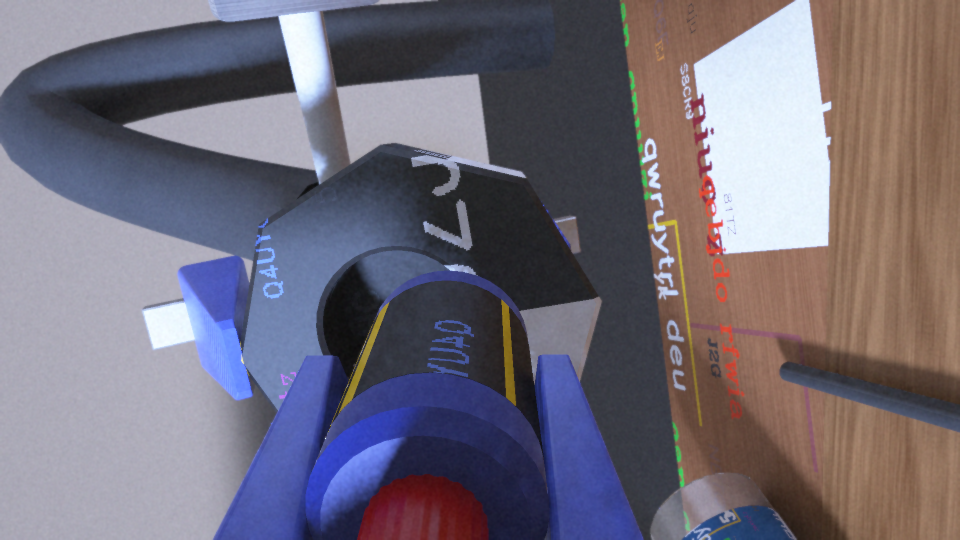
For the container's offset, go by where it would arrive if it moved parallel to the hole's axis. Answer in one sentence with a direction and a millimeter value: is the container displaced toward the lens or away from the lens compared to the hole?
It is displaced 10.4 mm toward the lens.

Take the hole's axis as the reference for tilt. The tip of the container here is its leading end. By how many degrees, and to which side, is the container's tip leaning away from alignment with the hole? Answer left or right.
2.2 degrees, left

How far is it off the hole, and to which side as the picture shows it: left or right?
9.7 mm to the right

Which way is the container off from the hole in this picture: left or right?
right

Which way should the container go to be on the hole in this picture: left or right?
left

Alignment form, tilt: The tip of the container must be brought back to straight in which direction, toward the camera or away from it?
The tip must be brought back 6.8° away from the camera.

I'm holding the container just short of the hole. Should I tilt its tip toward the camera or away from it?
Away from the camera.
